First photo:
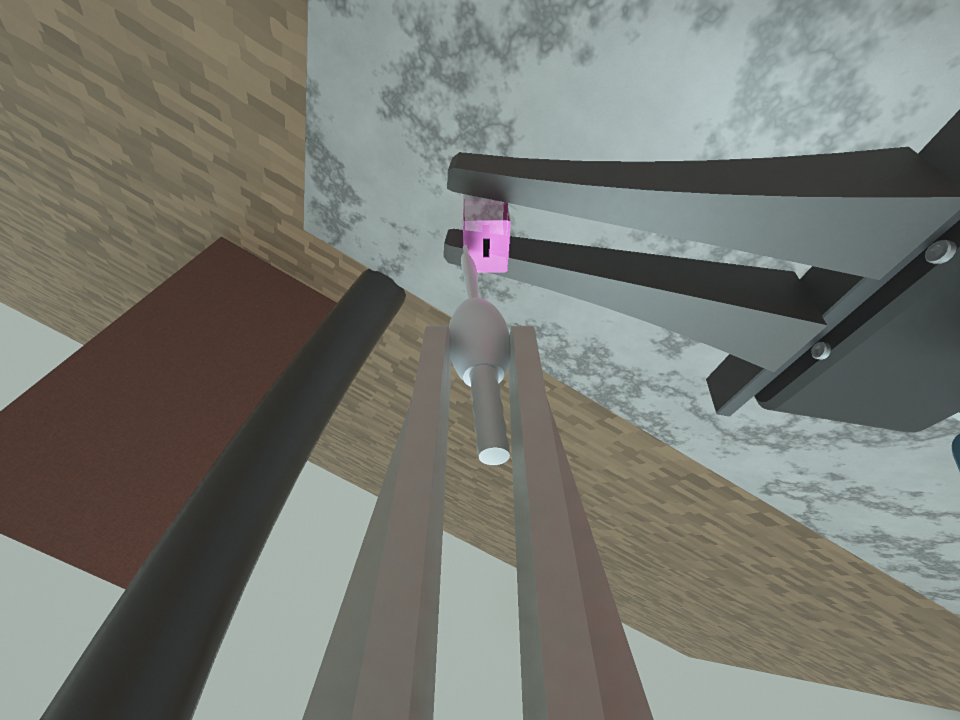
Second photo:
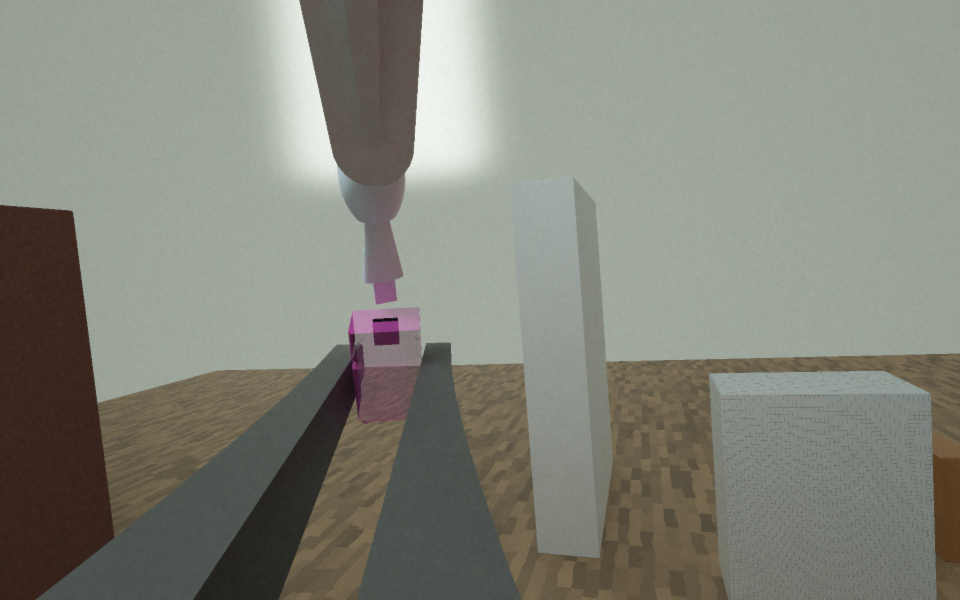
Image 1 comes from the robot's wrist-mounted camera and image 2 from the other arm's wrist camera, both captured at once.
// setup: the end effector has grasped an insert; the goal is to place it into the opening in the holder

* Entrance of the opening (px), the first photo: [486, 248]
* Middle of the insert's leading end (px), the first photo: [467, 252]
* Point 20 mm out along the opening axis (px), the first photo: [489, 303]
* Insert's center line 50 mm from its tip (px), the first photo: [492, 440]
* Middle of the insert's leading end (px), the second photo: [386, 301]
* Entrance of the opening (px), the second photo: [385, 319]
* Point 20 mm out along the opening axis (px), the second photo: [377, 230]
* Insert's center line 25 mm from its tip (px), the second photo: [373, 192]
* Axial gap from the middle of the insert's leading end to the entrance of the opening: 2.1 mm
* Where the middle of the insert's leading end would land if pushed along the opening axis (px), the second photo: [386, 310]
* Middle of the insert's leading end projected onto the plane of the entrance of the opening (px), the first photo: [467, 247]
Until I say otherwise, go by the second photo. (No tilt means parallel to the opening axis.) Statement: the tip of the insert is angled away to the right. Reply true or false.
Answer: true
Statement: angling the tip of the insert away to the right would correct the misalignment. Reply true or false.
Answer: false
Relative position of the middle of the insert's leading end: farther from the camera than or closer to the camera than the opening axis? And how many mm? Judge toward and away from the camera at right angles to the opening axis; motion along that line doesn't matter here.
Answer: Farther, 4.6 mm
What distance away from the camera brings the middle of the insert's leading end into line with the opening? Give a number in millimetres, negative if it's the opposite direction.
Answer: -4.6
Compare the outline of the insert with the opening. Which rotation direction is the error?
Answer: Counterclockwise
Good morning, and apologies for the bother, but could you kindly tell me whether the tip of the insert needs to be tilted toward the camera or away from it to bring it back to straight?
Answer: Toward
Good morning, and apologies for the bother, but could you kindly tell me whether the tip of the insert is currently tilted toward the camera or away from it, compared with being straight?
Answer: Away
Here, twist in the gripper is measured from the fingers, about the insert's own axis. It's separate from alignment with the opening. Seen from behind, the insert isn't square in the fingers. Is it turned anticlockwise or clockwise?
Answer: anticlockwise
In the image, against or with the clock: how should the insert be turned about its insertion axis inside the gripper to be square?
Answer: with the clock
